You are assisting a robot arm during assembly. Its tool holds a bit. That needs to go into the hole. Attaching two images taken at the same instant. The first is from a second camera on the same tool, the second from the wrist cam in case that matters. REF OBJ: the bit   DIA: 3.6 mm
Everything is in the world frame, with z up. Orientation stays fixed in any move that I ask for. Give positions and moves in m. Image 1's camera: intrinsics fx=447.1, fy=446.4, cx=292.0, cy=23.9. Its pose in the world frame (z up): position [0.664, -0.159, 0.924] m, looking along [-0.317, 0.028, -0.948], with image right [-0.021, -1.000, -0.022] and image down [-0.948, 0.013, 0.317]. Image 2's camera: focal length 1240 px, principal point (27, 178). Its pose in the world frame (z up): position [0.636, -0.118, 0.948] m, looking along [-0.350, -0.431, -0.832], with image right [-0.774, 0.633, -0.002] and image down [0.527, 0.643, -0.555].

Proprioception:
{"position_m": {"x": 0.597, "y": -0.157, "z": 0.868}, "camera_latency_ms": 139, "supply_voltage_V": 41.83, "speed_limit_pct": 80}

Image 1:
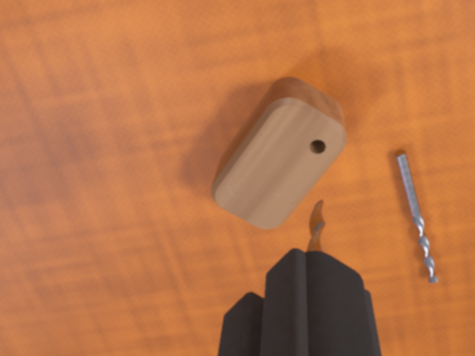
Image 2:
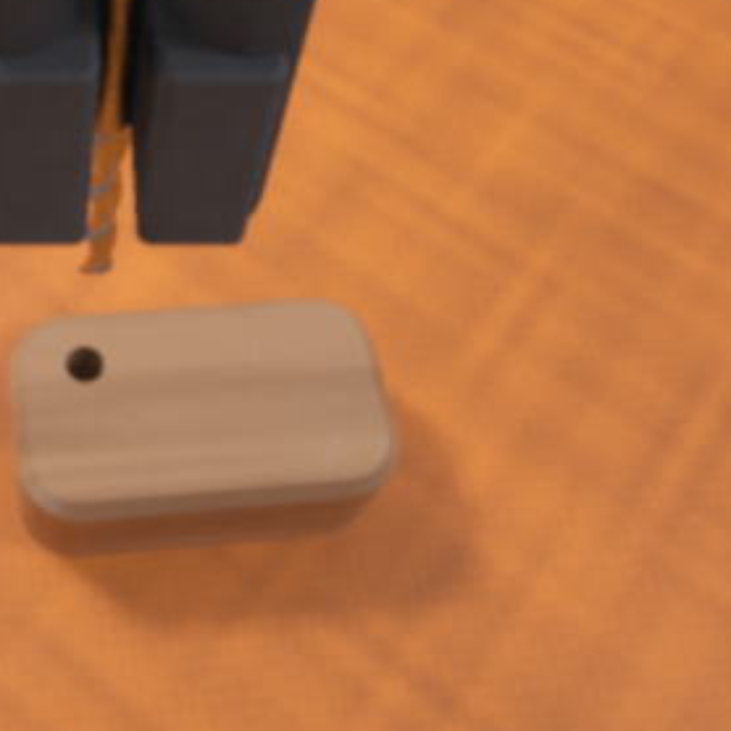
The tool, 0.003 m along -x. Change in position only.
{"x": -0.003, "y": 0.000, "z": 0.000}

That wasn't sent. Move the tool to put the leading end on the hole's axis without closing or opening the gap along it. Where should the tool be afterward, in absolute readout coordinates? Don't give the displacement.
{"x": 0.597, "y": -0.157, "z": 0.868}
